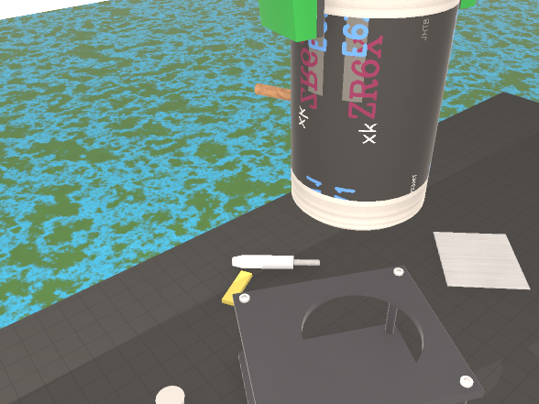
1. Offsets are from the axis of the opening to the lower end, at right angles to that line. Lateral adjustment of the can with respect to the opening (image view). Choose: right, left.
Right
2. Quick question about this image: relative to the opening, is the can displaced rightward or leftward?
It's displaced leftward.
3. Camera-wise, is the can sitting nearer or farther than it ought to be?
farther
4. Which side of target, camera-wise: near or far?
Far.
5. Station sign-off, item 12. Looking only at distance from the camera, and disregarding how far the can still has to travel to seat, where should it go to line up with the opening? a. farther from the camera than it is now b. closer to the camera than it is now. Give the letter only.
b
